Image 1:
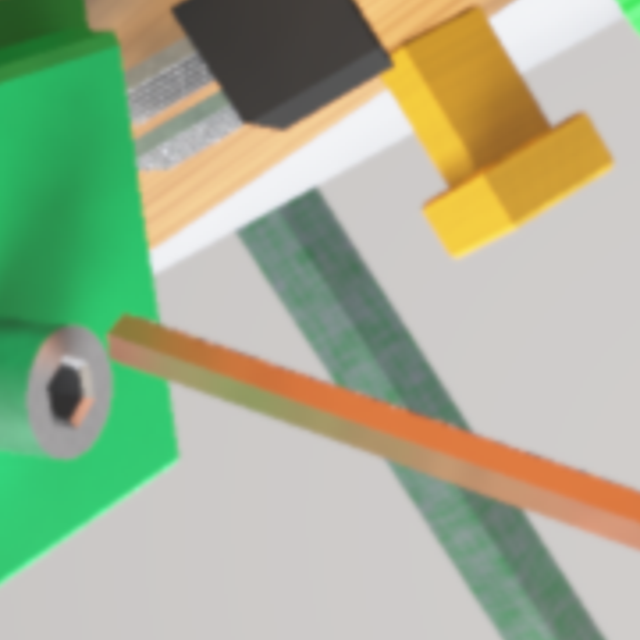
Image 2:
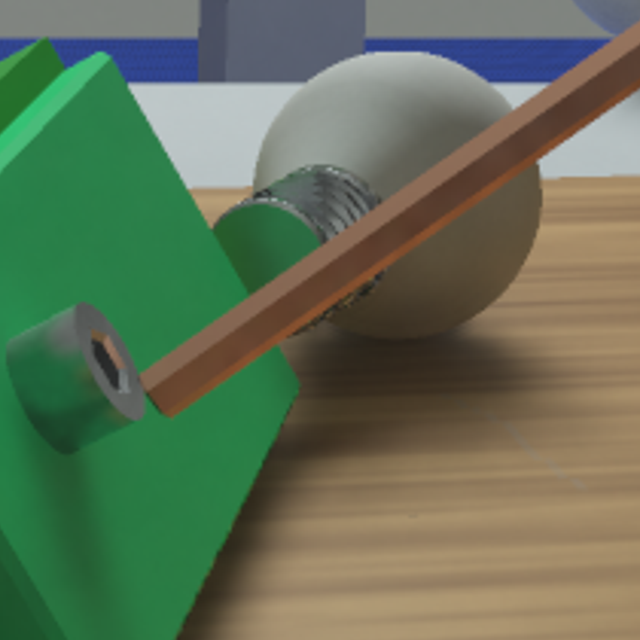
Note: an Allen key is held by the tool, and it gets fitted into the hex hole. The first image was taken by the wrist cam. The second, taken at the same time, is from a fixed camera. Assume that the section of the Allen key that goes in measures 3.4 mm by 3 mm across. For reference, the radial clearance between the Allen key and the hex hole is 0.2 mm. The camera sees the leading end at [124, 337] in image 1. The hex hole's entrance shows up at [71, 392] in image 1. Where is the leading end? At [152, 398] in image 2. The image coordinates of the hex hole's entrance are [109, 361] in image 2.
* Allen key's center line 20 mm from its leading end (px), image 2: [418, 210]
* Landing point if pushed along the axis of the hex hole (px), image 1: [93, 333]

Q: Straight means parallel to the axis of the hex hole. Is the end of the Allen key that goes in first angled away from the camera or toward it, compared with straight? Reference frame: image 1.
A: away

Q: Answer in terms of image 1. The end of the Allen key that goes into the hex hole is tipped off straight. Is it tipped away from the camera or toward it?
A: away
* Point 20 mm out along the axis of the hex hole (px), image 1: [369, 430]

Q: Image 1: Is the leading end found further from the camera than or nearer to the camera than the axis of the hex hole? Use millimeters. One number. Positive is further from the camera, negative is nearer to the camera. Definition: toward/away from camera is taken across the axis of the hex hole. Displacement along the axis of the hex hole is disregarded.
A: 1.5

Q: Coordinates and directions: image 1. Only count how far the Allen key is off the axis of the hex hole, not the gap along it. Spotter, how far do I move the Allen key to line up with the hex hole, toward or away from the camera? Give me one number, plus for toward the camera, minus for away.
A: +1.5 mm

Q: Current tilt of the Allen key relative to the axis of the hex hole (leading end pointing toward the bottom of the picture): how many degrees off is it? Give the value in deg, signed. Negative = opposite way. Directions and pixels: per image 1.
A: -10.4
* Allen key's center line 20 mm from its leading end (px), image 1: [386, 430]

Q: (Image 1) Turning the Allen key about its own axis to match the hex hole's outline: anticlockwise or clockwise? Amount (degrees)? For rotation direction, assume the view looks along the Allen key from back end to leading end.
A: 3.0 degrees clockwise
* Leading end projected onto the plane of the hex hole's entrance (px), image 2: [122, 413]

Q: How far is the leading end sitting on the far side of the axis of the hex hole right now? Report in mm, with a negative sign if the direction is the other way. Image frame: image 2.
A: -2.4

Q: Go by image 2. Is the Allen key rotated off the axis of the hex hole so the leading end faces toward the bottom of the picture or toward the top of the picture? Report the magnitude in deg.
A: 8.1 degrees down
